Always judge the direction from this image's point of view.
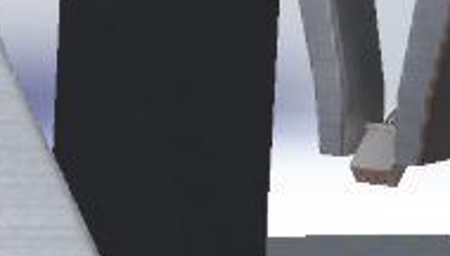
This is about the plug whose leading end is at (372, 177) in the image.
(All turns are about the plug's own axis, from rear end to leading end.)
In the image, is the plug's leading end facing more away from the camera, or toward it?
toward
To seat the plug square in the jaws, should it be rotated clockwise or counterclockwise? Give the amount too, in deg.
0°
